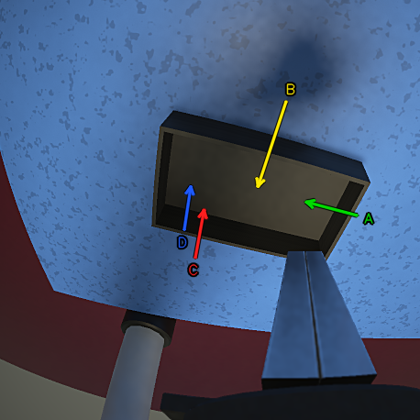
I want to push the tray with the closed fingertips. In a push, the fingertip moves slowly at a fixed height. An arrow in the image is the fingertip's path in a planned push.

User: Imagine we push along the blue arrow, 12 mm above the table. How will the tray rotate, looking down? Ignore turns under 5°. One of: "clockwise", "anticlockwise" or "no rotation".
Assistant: clockwise
